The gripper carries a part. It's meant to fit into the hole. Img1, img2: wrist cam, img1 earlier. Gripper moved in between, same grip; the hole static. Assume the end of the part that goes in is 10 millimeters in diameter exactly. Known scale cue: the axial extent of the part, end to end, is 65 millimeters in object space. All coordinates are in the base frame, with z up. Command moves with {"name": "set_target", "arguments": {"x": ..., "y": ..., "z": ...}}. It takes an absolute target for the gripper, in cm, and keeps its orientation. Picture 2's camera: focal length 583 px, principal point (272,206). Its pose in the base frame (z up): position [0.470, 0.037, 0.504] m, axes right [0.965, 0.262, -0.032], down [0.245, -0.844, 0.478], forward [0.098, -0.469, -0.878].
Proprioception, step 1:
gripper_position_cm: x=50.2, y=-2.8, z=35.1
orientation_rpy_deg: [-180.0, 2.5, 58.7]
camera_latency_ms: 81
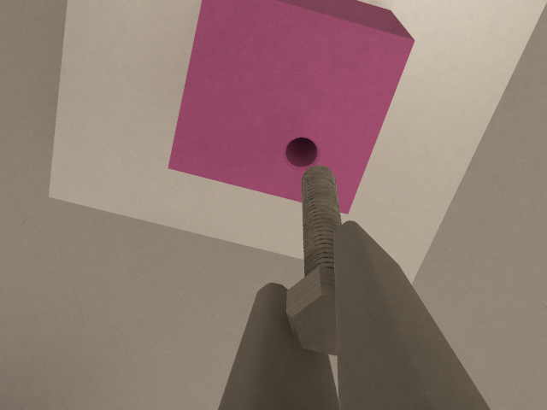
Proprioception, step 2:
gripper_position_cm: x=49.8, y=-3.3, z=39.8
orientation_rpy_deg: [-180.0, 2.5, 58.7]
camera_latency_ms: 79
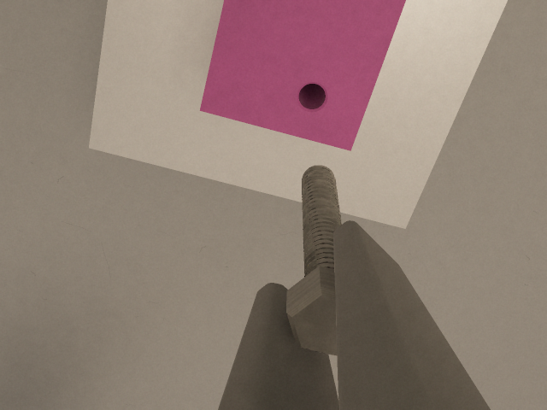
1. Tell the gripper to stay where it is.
{"name": "set_target", "arguments": {"x": 49.8, "y": -3.3, "z": 39.8}}
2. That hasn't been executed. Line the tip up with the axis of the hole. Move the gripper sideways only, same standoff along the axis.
{"name": "set_target", "arguments": {"x": 49.8, "y": -3.3, "z": 39.8}}
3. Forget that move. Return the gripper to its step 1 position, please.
{"name": "set_target", "arguments": {"x": 50.2, "y": -2.8, "z": 35.1}}
